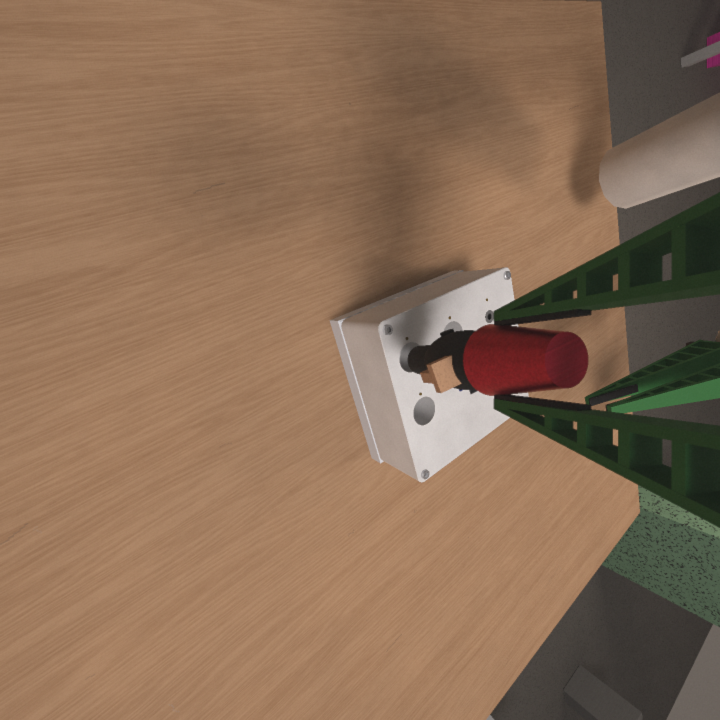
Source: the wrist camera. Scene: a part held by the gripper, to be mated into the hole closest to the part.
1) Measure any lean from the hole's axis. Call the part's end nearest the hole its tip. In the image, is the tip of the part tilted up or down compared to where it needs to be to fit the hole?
down
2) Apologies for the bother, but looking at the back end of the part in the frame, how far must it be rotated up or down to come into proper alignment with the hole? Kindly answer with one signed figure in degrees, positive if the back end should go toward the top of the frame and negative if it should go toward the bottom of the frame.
-5°
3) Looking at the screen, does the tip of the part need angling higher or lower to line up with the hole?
Higher
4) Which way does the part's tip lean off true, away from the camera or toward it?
Away
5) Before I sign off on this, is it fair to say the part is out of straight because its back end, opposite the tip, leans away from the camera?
No
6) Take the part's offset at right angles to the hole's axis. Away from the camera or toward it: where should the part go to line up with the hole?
Away from it
